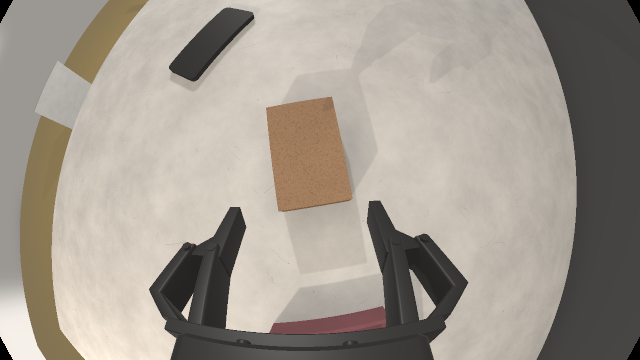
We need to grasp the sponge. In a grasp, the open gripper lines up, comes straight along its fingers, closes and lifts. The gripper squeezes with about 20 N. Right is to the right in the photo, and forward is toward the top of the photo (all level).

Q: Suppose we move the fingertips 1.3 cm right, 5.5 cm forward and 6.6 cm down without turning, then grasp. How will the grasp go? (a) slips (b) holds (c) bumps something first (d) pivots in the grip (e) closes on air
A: c
